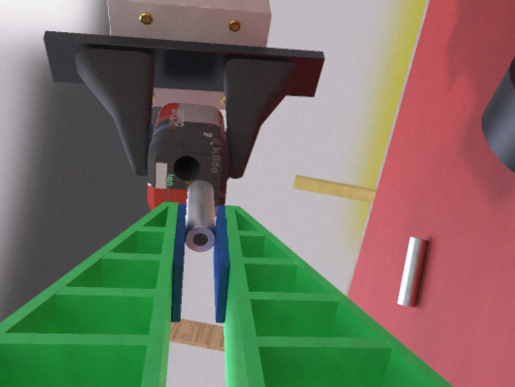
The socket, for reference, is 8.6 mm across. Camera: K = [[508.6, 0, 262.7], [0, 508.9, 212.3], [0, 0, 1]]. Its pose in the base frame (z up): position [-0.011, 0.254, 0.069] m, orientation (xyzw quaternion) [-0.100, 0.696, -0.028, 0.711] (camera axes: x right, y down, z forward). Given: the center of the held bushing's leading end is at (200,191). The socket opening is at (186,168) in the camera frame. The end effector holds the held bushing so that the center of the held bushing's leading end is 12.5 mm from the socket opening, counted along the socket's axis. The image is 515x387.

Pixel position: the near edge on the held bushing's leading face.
(201,180)

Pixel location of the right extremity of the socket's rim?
(200,169)

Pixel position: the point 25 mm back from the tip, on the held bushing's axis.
(200,232)

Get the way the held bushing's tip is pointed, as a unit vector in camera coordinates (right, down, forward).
[-0.11, -0.45, 0.88]

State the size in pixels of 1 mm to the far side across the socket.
2.9

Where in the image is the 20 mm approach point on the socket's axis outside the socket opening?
(185,194)

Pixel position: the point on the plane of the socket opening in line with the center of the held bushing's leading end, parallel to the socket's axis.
(200,175)

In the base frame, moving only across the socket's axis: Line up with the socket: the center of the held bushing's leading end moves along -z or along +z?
+z

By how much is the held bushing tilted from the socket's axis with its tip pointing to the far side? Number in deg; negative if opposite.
0.0

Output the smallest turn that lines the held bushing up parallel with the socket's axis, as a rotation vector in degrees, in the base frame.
[0, 0, 0]

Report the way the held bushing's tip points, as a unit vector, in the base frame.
[0.92, -0.33, 0.20]

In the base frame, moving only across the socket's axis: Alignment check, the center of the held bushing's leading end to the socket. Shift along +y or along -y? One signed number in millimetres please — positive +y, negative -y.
-1.7

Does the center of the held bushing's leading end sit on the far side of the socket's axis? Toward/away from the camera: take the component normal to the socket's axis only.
yes

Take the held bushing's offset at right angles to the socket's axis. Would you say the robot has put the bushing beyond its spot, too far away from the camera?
Yes

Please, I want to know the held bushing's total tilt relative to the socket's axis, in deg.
0.0°

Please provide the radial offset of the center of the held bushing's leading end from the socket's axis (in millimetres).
5.1 mm
